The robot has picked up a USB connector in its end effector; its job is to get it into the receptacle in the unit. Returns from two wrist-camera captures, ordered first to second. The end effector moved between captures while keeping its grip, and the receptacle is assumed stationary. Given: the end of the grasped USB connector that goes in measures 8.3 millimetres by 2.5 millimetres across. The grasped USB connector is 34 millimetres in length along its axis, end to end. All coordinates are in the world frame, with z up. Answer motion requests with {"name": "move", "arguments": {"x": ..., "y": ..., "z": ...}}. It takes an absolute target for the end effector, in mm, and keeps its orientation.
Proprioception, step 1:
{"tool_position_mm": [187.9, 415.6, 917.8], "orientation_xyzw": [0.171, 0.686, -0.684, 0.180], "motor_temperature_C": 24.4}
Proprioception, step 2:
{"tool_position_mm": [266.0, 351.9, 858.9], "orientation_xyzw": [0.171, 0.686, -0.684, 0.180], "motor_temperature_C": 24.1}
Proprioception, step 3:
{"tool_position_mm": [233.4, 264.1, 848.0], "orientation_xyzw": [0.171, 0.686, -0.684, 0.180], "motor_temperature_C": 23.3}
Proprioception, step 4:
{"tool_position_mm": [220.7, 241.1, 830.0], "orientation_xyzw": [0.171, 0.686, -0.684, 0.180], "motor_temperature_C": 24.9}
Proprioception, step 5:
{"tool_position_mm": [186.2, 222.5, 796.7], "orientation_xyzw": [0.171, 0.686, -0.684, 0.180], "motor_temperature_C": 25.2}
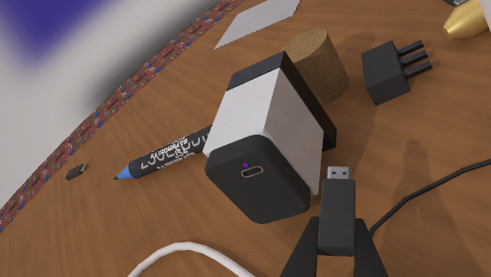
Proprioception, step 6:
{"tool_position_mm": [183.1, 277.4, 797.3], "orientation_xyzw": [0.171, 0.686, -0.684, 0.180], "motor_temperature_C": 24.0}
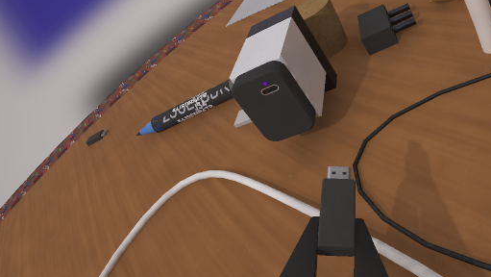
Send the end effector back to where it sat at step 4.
{"name": "move", "arguments": {"x": 220.7, "y": 241.1, "z": 830.0}}

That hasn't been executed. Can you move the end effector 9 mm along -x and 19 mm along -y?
{"name": "move", "arguments": {"x": 174.1, "y": 258.4, "z": 797.3}}
